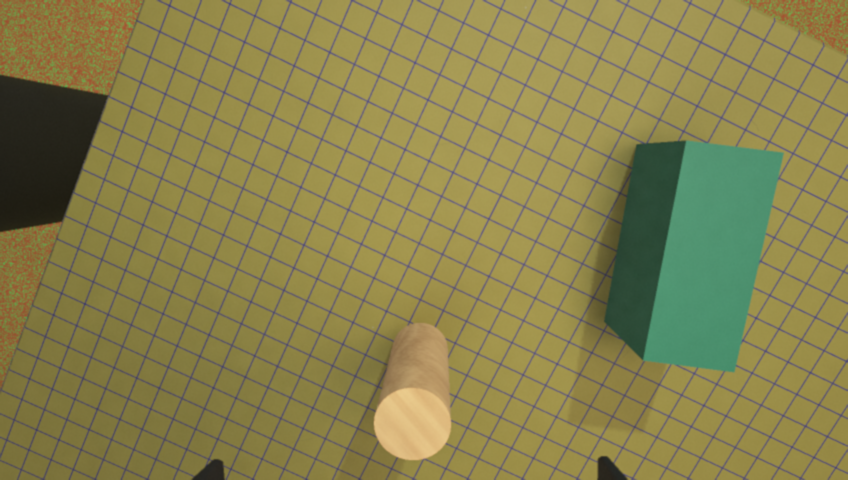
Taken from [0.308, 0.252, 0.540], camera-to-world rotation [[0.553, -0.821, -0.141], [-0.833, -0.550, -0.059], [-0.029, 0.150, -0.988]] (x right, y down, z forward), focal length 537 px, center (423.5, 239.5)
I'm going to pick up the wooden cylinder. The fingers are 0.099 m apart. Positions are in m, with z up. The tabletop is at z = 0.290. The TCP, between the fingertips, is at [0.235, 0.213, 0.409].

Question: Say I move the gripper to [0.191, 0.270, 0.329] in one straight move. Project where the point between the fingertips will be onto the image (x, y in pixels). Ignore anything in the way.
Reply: [246, 371]

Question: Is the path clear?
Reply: No.

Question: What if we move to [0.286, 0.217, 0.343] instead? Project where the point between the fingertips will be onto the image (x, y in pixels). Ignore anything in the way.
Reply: [486, 262]

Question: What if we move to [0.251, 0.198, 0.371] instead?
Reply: [479, 397]
